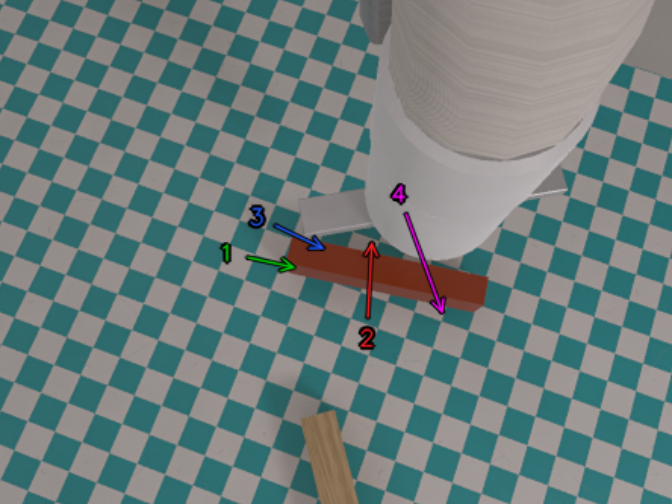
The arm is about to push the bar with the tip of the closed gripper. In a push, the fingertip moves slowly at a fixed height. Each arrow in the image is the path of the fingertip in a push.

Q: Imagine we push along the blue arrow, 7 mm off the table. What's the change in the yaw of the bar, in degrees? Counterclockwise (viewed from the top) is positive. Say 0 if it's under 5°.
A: 0
